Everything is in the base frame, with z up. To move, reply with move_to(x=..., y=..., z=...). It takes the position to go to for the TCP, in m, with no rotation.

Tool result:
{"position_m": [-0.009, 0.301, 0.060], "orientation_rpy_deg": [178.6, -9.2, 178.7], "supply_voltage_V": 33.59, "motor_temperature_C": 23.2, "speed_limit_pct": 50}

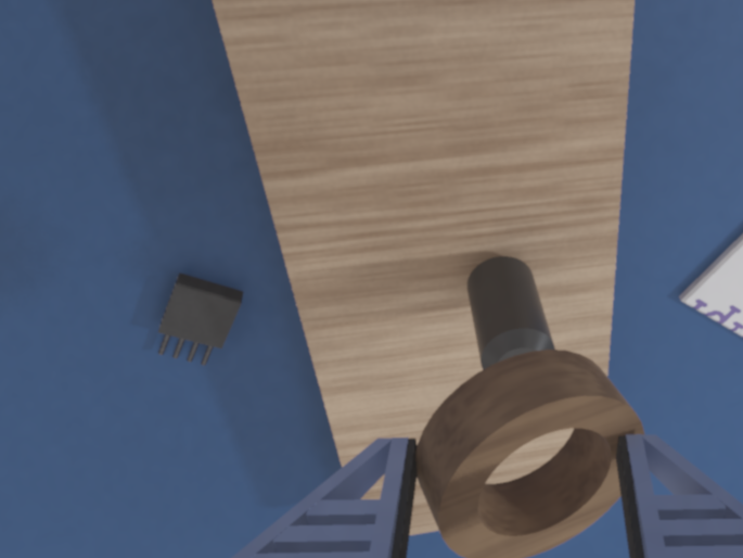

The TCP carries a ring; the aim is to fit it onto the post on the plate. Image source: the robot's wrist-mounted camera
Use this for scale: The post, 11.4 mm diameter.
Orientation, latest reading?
[178.6, -9.2, 178.7]
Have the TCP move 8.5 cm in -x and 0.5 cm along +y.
move_to(x=-0.094, y=0.306, z=0.060)
